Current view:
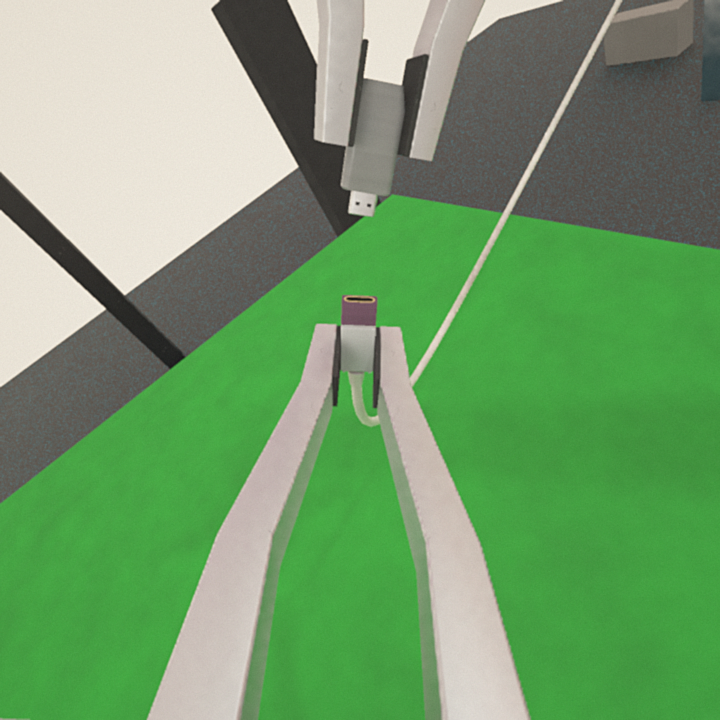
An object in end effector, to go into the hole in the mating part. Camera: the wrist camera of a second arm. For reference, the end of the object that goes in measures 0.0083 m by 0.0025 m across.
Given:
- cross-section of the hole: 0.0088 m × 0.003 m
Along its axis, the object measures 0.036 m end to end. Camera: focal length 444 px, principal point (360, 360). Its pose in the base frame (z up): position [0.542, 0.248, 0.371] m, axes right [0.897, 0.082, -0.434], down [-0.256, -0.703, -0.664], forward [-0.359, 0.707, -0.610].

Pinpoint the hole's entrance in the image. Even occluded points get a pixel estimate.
(359, 299)
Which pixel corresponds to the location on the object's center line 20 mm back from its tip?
(372, 145)
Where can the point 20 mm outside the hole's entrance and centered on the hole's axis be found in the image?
(362, 238)
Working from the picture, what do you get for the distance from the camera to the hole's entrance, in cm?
14.3 cm
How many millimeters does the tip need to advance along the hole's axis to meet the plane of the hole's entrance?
23.2 mm
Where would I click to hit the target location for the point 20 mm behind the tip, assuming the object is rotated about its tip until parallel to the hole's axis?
(364, 144)
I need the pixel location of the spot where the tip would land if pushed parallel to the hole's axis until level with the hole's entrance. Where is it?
(358, 283)
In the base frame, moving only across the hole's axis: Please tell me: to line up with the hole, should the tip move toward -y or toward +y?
-y
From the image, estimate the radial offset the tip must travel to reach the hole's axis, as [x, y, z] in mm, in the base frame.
[2.2, -12.2, 1.5]
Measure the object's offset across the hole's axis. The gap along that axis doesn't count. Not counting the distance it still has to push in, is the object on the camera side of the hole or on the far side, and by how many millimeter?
On the far side, 12.5 mm.
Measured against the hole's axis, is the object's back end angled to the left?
No
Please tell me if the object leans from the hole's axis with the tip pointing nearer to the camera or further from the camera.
Nearer
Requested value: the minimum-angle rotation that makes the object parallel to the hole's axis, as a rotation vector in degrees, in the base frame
[7, -7, -2]
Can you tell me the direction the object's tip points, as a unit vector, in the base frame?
[-0.53, -0.32, -0.79]
